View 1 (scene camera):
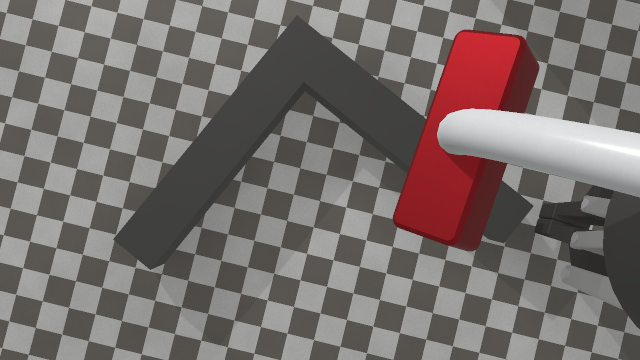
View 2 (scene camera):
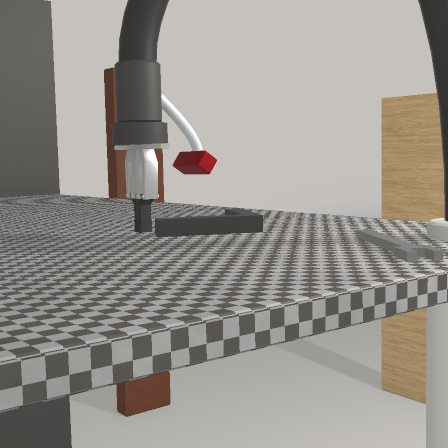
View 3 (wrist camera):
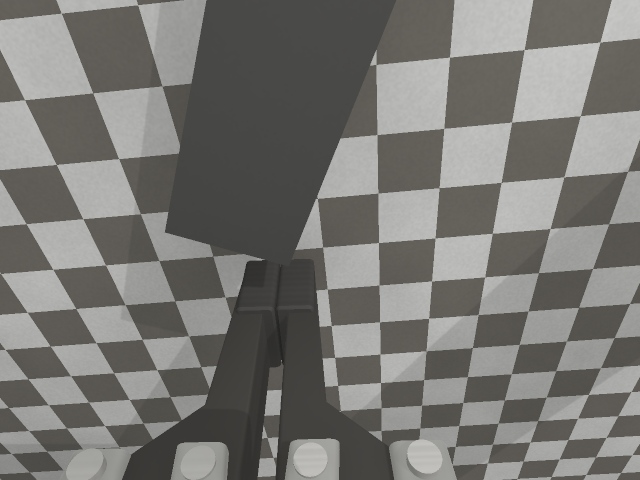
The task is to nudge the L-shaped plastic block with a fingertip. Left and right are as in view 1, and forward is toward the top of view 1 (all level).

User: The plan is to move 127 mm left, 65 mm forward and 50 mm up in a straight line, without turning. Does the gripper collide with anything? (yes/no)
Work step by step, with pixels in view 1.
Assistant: Path of the gripper's tip: (555, 223) to (294, 68)
Height above the table: 8 mm to 58 mm
After 10 mm, a finger hits the L-shaped plastic block at (533, 205).
Answer: yes
